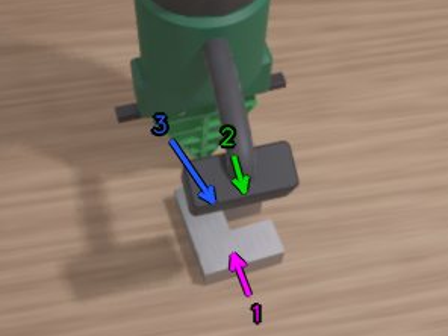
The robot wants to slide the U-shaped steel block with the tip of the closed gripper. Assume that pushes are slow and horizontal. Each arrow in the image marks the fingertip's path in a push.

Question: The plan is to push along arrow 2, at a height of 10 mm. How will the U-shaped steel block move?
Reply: It slides, and turns clockwise by about 10° (seen from above).
